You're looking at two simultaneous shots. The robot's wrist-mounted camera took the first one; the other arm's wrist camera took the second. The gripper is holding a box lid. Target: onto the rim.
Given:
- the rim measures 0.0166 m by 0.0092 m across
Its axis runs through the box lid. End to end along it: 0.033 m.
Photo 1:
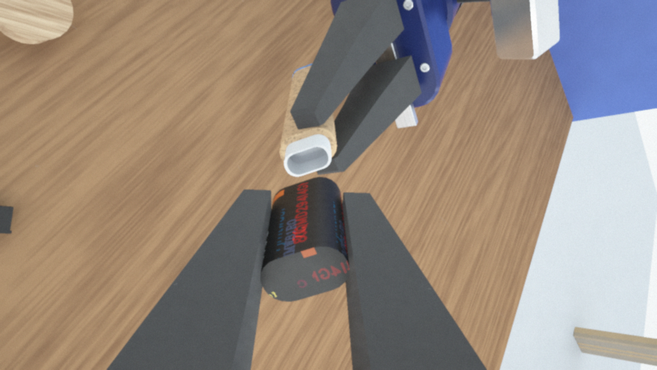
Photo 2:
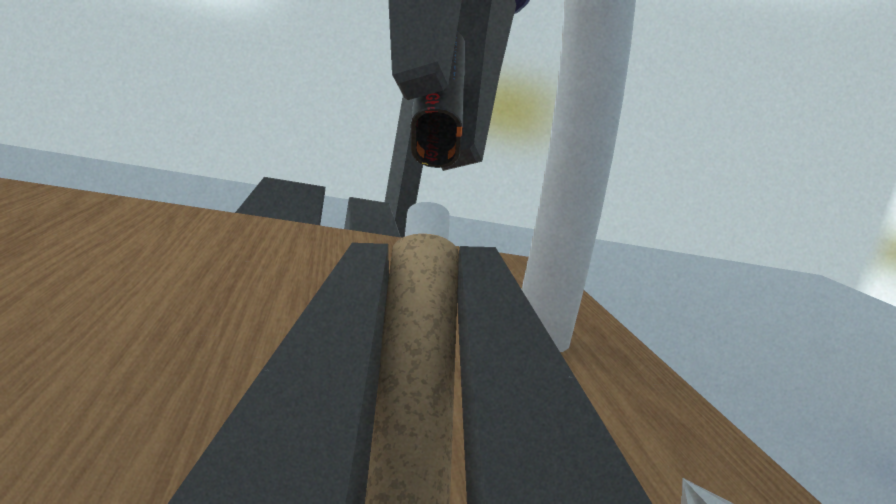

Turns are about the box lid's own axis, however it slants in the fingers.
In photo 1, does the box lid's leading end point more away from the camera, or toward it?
Away
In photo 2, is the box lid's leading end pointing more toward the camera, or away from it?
Toward
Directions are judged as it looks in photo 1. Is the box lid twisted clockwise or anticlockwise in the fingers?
Anticlockwise
